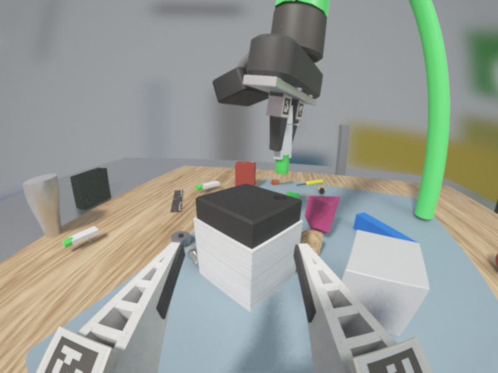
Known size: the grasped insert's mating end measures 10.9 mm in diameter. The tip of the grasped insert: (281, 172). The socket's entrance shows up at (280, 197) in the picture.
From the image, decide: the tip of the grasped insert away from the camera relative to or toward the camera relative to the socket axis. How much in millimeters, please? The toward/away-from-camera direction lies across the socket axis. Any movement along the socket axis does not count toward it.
Unclear from this view: probably between 6.0 mm toward and 5.0 mm away. A closer look or another angle would help.
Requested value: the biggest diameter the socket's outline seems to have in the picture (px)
14
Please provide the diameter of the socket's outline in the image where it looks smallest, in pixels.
5
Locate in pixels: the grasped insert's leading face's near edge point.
(281, 174)
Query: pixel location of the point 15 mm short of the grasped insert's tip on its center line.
(282, 155)
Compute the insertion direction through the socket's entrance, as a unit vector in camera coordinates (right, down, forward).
[-0.02, 0.96, 0.29]
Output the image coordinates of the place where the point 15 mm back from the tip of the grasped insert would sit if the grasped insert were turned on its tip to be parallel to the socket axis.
(282, 155)
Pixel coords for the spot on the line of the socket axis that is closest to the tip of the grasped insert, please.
(281, 172)
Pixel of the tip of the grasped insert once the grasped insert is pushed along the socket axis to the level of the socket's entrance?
(280, 197)
